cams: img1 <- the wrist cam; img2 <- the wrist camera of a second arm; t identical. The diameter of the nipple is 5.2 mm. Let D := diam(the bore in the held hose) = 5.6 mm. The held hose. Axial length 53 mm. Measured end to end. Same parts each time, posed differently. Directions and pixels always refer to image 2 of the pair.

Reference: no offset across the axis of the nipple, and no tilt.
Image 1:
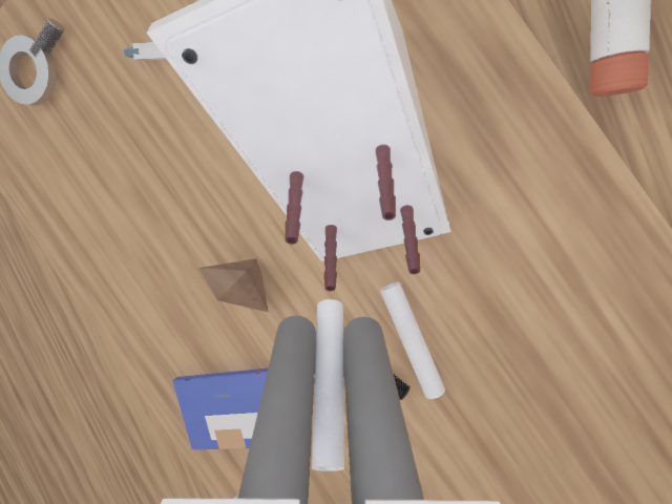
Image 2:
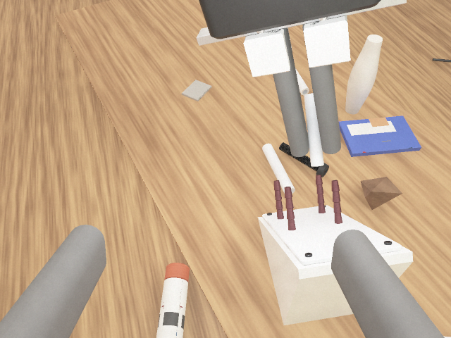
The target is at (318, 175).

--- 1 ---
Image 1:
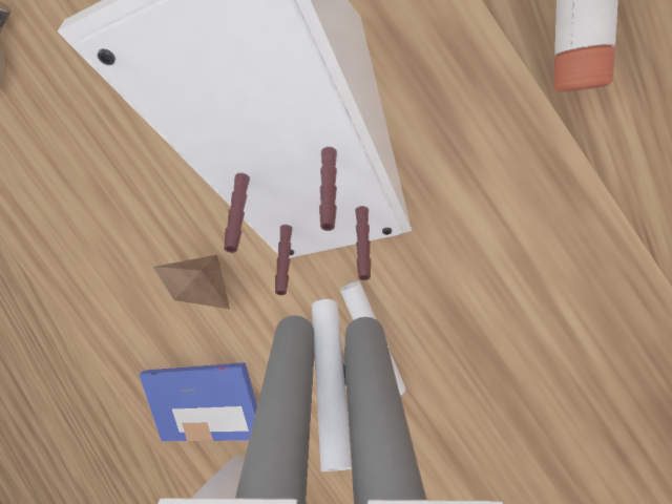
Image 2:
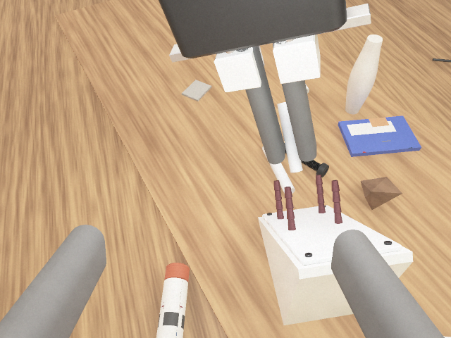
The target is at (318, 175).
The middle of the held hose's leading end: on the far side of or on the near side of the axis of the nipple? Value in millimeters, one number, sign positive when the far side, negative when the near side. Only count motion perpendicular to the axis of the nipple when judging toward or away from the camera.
3.1
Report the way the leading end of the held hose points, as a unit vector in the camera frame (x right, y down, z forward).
[0.20, 0.98, 0.07]
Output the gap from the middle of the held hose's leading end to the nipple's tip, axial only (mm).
3.7

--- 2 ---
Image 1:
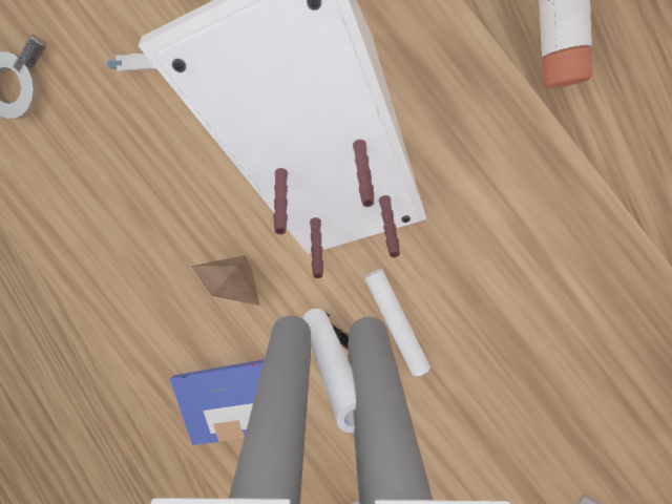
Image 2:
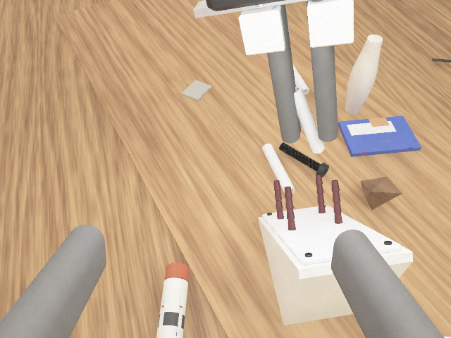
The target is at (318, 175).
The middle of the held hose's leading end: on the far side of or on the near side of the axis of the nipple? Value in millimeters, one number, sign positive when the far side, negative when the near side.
0.5
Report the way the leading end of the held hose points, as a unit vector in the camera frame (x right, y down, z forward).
[0.43, 0.72, 0.54]
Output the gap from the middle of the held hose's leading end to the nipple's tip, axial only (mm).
18.9

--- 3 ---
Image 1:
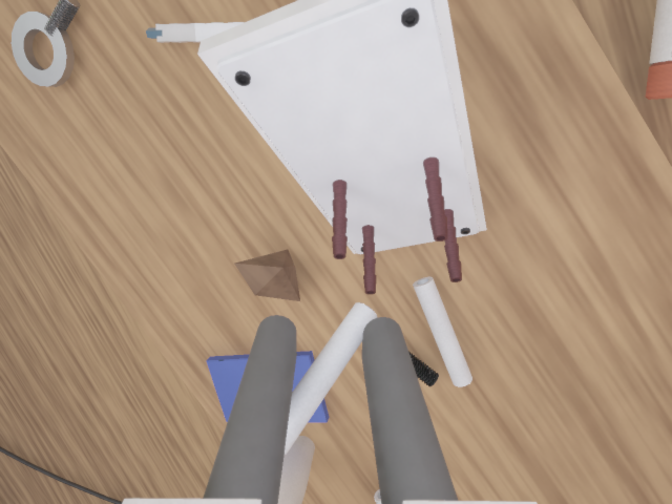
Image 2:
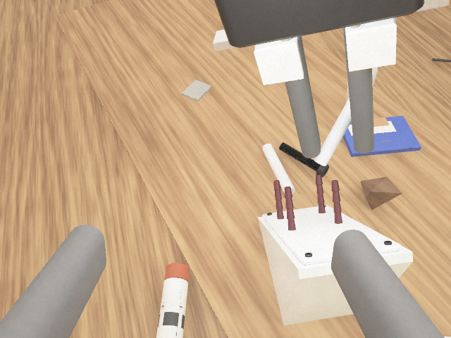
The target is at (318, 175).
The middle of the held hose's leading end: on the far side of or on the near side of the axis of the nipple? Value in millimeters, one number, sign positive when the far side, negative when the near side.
-6.2
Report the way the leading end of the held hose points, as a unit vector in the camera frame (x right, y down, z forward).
[-0.43, 0.86, 0.27]
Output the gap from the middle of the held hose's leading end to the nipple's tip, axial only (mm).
9.5

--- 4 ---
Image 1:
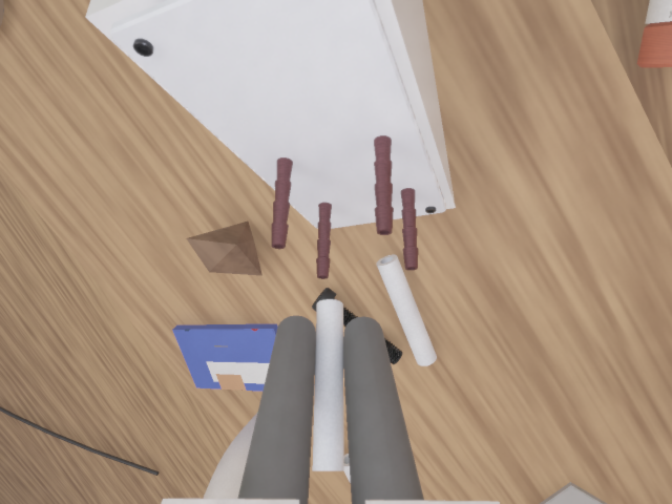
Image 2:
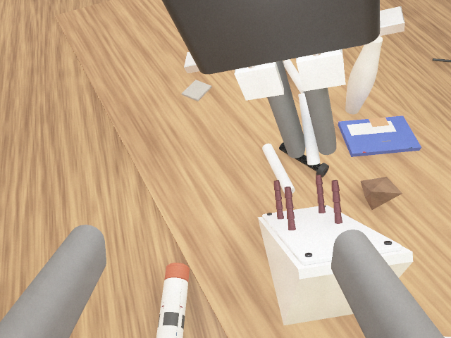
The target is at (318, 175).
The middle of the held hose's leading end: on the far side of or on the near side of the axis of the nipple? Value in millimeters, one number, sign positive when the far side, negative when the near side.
4.5
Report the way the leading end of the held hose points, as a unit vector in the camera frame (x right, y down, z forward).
[0.17, 0.96, 0.21]
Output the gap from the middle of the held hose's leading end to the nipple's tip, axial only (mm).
8.4

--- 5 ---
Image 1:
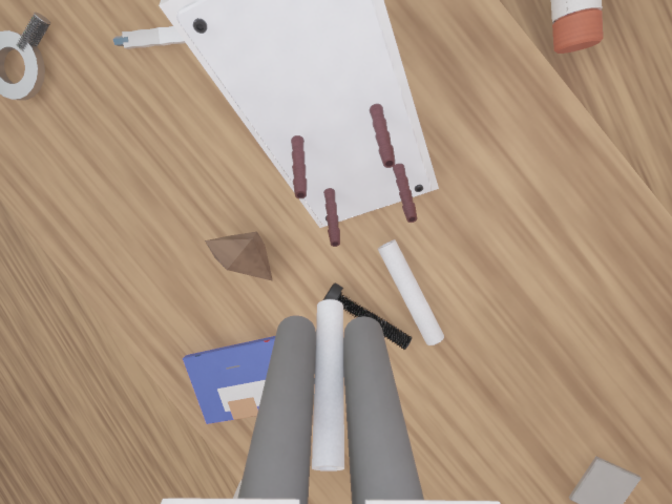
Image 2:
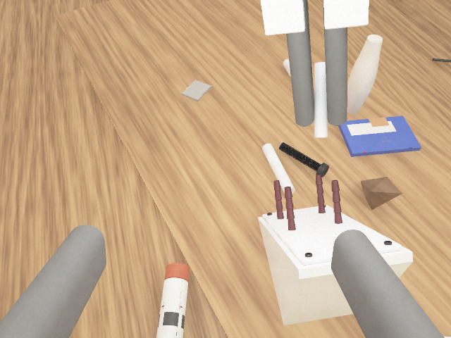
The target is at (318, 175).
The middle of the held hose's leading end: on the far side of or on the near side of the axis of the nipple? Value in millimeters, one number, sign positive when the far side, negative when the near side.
-0.7
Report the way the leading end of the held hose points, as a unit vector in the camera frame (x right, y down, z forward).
[0.03, 0.99, 0.13]
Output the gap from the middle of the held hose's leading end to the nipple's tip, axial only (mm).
27.9
